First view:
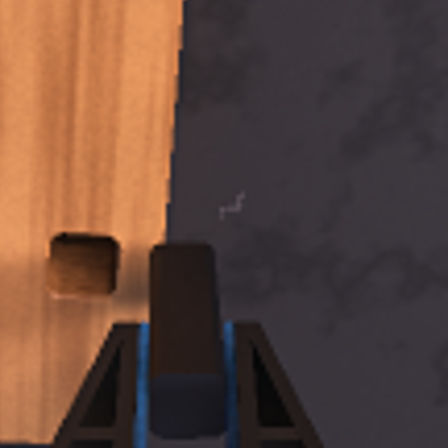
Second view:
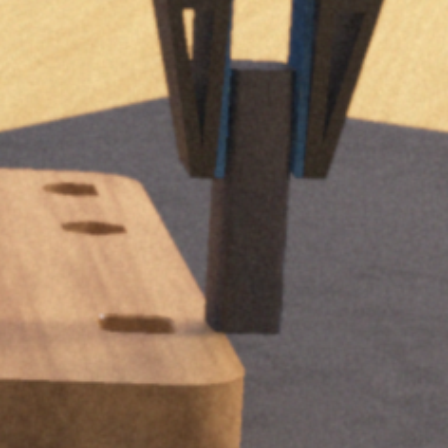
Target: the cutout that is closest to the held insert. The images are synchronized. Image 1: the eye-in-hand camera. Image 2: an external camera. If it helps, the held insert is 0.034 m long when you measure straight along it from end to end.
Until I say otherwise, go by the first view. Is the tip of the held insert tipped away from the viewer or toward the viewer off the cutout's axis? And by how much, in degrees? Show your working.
If it were straight, the held insert would be seen about 27° from end-on
It's seen about 27° from end-on
Its rear end leans 27 - 27 = 0°
Final answer: 0 degrees
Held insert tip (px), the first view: (182, 271)
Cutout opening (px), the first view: (82, 266)
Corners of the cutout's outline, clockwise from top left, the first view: (49, 233), (119, 237), (115, 299), (47, 295)
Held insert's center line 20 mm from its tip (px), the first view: (185, 346)
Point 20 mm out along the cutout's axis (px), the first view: (74, 340)
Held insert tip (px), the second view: (242, 325)
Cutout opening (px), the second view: (136, 323)
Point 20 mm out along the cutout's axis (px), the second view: (144, 168)
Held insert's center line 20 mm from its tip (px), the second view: (250, 170)
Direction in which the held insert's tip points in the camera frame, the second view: [-0.05, 1.00, 0.06]
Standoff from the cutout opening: 0.2 mm
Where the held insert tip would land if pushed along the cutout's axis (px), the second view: (242, 327)
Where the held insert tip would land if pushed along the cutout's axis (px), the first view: (182, 271)
